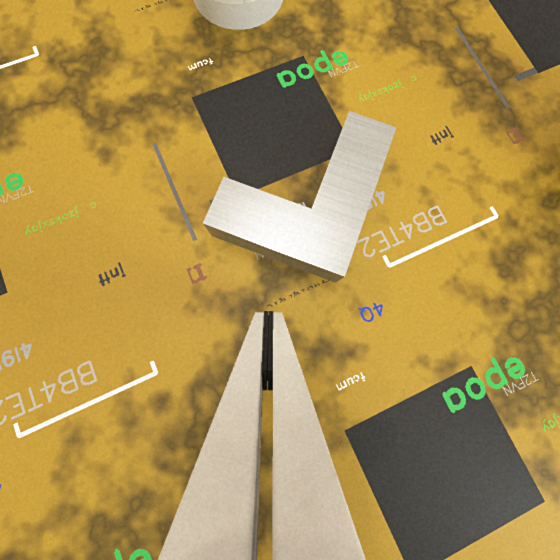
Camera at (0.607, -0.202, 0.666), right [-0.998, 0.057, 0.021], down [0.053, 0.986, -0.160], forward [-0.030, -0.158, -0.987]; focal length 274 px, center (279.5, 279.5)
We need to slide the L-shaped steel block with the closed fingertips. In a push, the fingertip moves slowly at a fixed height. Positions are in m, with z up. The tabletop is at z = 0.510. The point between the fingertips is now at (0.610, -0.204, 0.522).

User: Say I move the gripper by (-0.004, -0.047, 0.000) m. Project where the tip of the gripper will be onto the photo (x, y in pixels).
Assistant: (272, 234)

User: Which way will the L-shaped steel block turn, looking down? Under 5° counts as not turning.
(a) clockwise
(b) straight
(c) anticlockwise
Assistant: a

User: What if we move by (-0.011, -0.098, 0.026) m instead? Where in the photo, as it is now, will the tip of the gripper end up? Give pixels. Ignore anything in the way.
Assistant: (280, 116)
